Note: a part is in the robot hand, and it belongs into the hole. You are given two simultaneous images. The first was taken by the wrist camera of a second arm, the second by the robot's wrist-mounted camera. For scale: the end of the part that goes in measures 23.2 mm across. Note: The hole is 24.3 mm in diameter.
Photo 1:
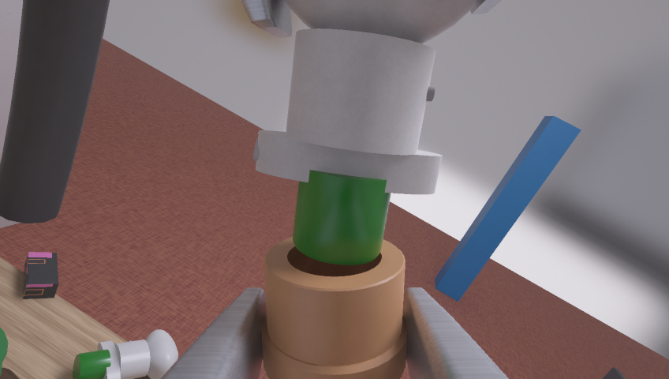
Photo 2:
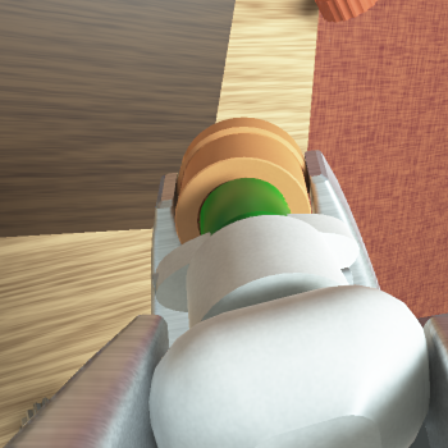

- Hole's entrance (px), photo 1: [334, 254]
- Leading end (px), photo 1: [336, 245]
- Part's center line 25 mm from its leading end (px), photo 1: [349, 151]
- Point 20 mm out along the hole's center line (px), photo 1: [334, 178]
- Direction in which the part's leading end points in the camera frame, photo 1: [-0.13, 0.96, 0.24]
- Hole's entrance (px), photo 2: [243, 221]
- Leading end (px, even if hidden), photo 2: [244, 217]
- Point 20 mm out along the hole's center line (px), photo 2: [243, 261]
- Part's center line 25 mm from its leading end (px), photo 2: [258, 267]
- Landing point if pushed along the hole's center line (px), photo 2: [244, 214]
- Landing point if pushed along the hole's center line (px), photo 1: [336, 251]

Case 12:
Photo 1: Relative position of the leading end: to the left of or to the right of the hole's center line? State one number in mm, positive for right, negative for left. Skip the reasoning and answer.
0.5

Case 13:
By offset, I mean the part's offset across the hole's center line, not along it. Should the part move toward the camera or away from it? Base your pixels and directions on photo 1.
toward

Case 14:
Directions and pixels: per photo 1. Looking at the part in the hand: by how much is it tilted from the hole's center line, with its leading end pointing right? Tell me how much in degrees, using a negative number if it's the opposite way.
-7.6

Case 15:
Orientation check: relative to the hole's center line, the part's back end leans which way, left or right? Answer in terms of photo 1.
Right
